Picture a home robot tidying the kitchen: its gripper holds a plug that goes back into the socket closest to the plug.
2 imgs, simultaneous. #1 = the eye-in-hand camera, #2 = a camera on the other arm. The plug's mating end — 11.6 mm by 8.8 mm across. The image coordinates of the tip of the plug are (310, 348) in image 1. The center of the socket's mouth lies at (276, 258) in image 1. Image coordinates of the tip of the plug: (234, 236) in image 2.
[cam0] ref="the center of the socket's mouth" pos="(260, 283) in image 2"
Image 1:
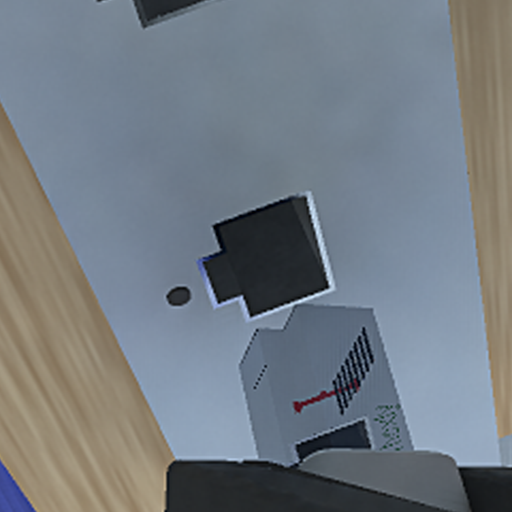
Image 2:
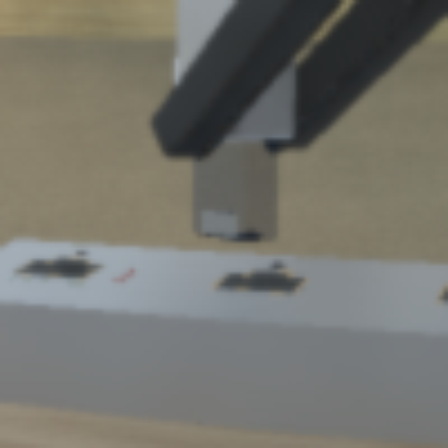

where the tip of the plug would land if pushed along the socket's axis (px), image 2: (236, 281)

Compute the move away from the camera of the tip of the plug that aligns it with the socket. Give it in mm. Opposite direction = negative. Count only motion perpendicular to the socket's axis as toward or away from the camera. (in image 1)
-3.9

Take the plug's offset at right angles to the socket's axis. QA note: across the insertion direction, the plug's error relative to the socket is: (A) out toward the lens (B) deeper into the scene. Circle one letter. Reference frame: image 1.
B
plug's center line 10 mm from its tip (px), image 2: (234, 170)
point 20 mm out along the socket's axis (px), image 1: (355, 448)
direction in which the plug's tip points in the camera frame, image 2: [-0.02, 1.00, 0.07]
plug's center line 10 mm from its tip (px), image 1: (335, 449)
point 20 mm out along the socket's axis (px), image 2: (255, 153)
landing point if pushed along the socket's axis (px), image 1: (284, 286)
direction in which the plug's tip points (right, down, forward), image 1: [-0.18, -0.77, 0.61]

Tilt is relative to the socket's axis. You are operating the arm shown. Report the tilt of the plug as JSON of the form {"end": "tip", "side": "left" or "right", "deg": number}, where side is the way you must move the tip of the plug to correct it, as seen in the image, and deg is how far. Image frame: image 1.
{"end": "tip", "side": "left", "deg": 7}

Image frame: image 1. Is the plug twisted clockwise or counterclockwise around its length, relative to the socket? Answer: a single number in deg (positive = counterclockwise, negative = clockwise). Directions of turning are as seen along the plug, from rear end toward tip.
-29

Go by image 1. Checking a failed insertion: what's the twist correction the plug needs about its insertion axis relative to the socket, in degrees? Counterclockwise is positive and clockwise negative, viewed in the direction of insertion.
29°

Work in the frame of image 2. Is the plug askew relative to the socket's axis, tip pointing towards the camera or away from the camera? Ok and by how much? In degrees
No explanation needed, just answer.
6° towards

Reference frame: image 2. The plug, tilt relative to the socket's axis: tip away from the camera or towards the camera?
towards
